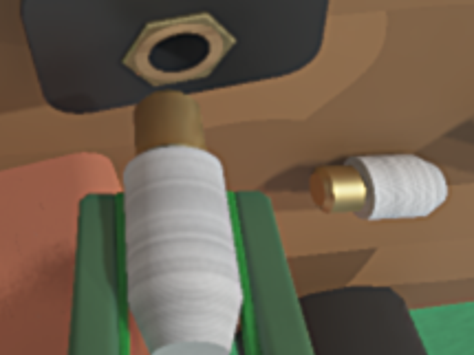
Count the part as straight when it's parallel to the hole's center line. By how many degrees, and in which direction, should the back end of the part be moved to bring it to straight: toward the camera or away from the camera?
2.2°, away from the camera

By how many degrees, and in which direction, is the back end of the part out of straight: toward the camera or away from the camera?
2.2°, toward the camera

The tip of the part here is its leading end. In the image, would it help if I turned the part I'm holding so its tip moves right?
No

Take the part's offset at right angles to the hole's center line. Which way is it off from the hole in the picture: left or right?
Left
